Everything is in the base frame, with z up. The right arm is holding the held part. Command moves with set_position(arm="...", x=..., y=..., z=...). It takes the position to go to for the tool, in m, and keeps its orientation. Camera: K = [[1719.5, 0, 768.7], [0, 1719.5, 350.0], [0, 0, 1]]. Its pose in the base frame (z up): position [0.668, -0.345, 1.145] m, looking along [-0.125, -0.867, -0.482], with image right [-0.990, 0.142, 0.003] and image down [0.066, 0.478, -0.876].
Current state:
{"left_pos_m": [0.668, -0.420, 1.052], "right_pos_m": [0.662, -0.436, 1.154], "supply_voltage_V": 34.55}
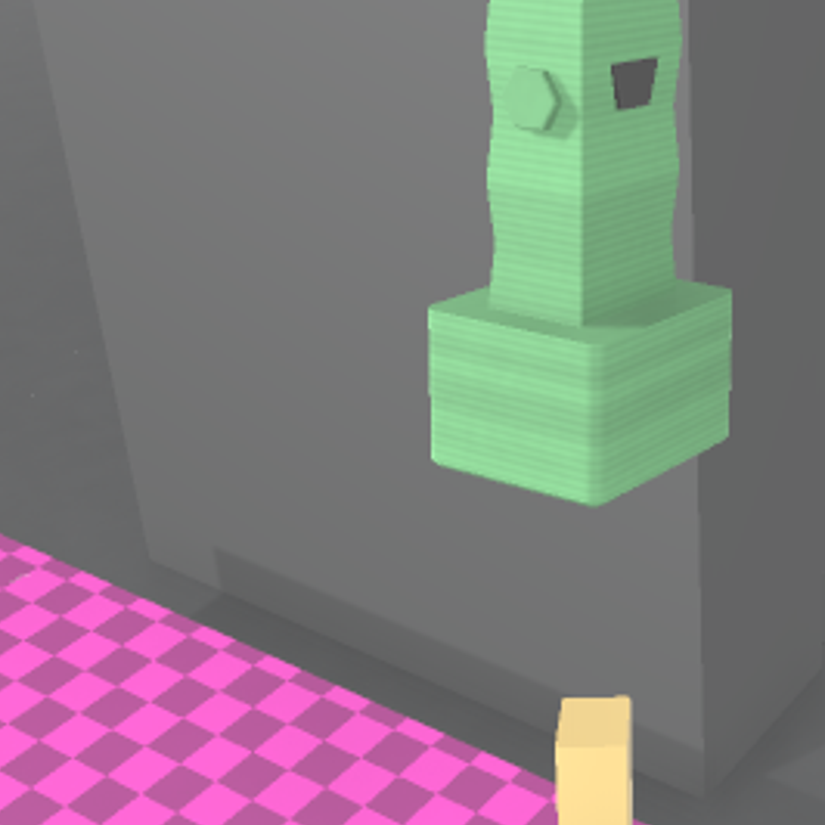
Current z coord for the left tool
1.052 m
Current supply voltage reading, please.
34.55 V
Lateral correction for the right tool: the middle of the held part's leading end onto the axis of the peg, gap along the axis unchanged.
set_position(arm="right", x=0.662, y=-0.438, z=1.154)
